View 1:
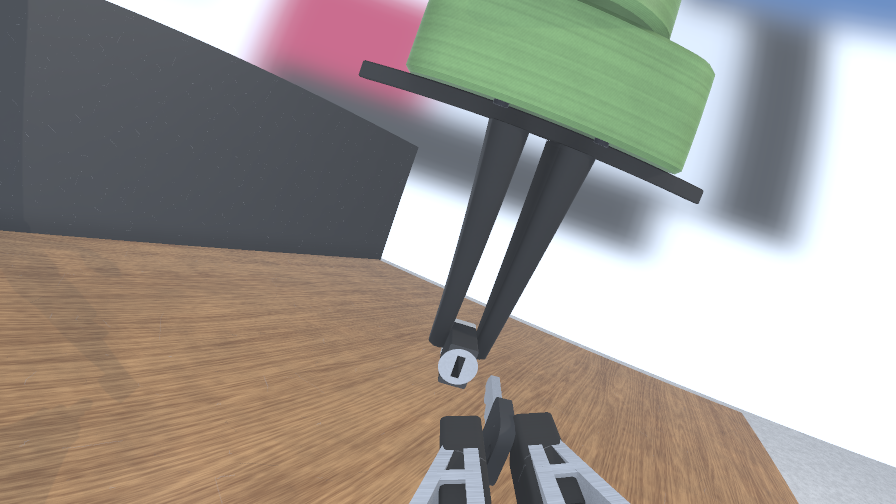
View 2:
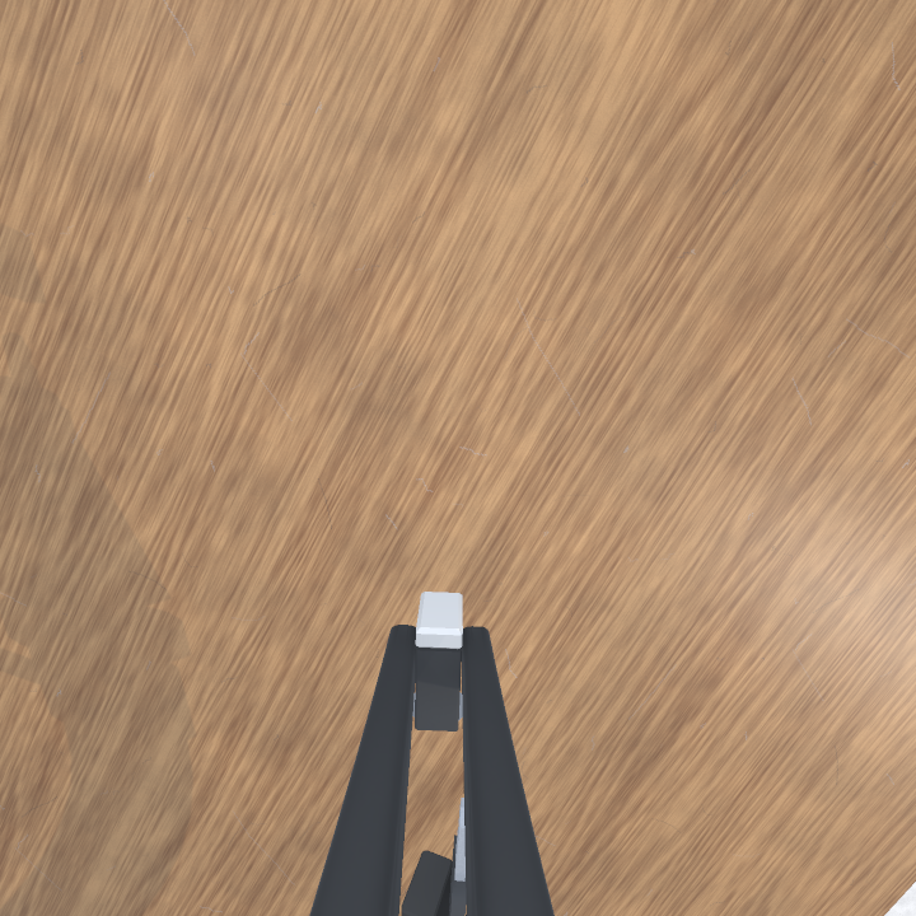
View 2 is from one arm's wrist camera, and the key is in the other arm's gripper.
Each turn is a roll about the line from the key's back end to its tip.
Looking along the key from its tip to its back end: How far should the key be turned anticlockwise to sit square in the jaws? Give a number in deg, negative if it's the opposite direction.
-16
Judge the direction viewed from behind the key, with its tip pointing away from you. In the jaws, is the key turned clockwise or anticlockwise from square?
Clockwise
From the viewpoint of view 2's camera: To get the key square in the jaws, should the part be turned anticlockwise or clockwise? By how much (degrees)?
16° clockwise
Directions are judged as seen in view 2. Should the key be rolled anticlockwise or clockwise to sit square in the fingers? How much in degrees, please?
16° clockwise
